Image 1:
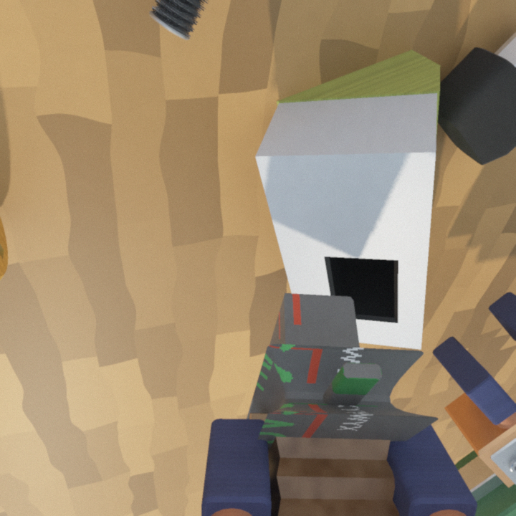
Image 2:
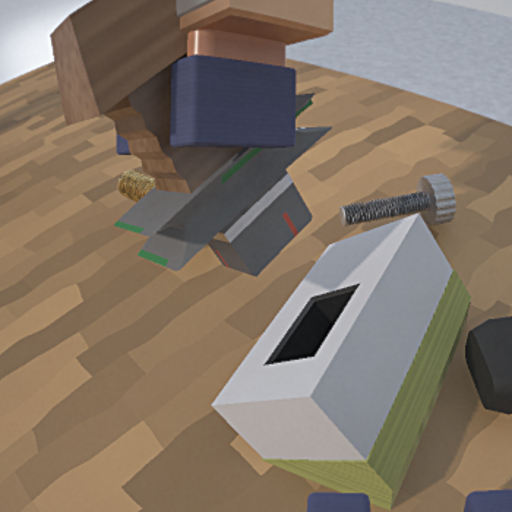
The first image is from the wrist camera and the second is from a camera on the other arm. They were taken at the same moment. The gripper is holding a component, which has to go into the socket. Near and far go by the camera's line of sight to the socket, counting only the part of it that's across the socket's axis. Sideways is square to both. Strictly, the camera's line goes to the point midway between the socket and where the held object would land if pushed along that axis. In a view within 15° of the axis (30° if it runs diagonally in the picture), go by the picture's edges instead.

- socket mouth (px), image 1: (362, 291)
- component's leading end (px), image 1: (307, 319)
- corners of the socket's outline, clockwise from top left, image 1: (328, 259), (393, 262), (394, 320), (337, 315)
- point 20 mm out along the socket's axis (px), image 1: (352, 361)
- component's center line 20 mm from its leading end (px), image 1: (313, 413)
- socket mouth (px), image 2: (312, 323)
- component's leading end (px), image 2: (269, 243)
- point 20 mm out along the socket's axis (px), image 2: (262, 258)
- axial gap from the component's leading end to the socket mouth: 18 mm
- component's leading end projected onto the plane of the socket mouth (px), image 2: (309, 297)
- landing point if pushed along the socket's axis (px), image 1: (322, 256)
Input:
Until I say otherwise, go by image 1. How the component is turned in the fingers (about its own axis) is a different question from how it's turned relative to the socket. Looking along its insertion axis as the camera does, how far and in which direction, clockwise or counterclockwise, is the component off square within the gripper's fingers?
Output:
It's 4° clockwise off square in the fingers.
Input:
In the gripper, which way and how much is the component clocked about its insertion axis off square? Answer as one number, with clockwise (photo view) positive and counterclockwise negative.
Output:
4°
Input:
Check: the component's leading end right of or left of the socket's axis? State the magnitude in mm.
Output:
11 mm left
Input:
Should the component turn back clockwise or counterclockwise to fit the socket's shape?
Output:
counterclockwise
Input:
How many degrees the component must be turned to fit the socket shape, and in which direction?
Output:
19° counterclockwise
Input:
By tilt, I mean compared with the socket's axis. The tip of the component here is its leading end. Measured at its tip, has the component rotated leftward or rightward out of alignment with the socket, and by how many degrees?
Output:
Leftward, 15°
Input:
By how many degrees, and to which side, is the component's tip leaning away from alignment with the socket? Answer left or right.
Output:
15 degrees, left
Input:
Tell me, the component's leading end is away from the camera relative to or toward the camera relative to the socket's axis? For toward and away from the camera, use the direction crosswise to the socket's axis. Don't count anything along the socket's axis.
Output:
toward
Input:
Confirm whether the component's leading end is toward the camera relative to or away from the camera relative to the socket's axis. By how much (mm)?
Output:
10 mm toward
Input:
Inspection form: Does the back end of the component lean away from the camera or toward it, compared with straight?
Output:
The back end leans 5° away from the camera.
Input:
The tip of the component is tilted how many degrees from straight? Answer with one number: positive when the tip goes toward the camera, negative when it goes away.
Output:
+5°
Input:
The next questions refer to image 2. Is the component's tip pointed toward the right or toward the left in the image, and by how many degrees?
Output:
Toward the left, 3°
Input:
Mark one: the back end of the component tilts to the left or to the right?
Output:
right
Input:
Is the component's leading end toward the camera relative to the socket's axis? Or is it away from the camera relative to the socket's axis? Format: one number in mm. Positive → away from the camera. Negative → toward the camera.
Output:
15
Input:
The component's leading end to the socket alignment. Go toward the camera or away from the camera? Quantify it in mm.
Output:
15 mm toward
